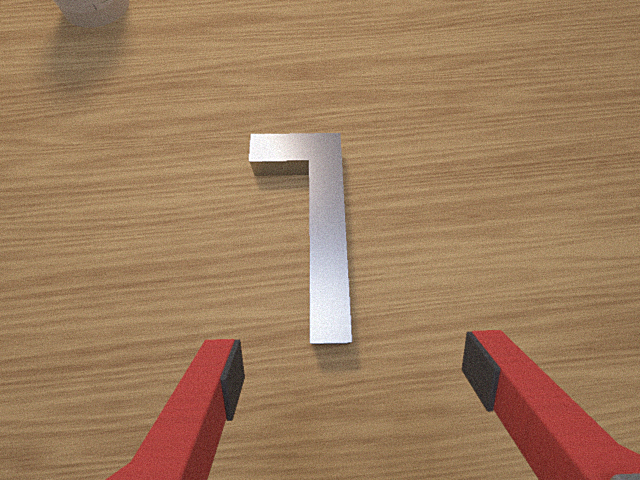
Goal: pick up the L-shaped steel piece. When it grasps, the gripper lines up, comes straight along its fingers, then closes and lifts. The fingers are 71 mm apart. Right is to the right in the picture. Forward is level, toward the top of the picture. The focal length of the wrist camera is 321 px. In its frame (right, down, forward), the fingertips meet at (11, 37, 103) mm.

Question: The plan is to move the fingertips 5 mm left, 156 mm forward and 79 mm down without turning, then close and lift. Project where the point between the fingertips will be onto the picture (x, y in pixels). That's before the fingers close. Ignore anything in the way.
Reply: (328, 131)

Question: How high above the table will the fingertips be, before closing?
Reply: 43 mm

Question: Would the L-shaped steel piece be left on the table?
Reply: Yes.

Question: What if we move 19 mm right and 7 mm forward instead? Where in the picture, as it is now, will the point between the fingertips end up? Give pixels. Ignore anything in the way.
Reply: (409, 331)

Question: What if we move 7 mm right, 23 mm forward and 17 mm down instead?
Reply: (364, 294)
